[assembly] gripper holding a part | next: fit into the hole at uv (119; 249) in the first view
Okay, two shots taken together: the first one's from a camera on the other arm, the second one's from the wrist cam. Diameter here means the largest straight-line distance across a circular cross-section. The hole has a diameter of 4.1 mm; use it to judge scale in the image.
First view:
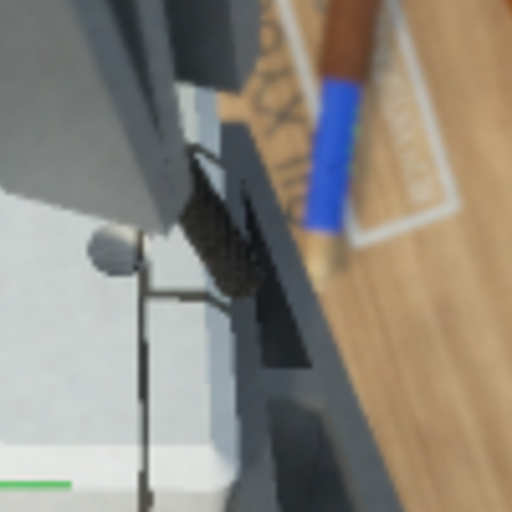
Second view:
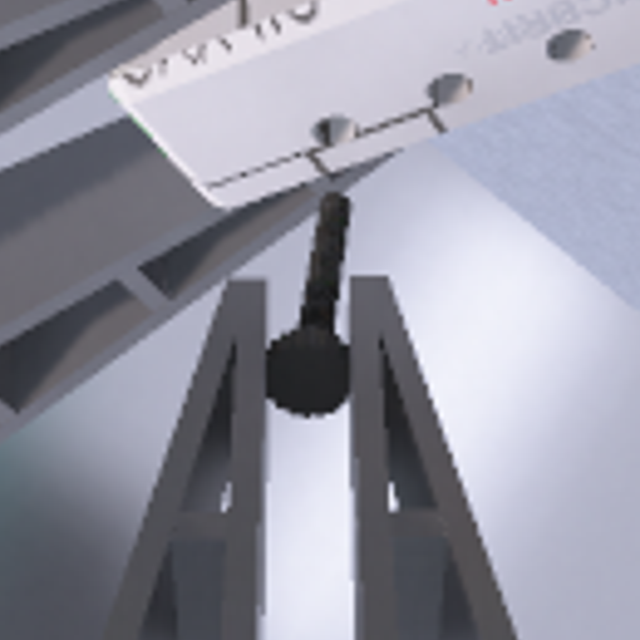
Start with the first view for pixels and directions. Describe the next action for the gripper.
Tilt the part's back end 23° right and 3° to the far side, pivoting on its tip. Move the part 8 mm left and 3 mm to the far side. Then slide it straight in.
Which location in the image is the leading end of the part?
(241, 280)
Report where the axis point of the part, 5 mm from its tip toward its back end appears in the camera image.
(214, 236)
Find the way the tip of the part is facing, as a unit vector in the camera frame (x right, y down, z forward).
[0.36, 0.68, 0.64]
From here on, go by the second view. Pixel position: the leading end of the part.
(335, 204)
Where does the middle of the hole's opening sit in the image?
(334, 131)
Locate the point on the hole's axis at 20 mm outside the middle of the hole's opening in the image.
(357, 325)
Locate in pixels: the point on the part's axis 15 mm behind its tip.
(320, 302)
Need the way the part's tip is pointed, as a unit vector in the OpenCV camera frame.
[0.06, -0.49, 0.87]
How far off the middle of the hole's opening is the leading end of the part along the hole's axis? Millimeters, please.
2 mm
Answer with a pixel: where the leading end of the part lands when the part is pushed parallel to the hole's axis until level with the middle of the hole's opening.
(333, 187)
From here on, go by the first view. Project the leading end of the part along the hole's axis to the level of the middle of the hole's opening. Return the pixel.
(238, 298)
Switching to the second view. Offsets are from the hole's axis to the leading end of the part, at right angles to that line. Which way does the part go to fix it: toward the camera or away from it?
Toward the camera, 8 mm.
